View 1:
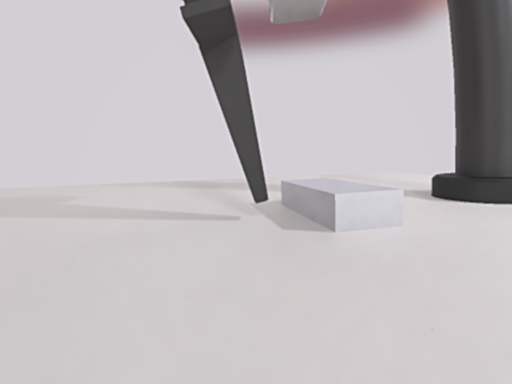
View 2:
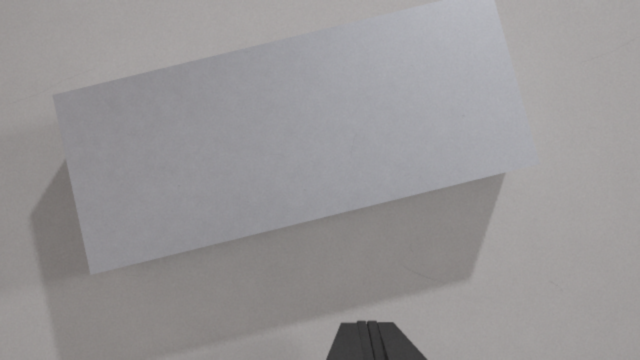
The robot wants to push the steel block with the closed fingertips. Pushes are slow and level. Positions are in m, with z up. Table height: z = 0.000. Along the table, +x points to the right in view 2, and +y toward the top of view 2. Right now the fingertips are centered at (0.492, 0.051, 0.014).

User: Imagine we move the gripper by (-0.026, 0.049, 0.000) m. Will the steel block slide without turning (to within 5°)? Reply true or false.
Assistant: false
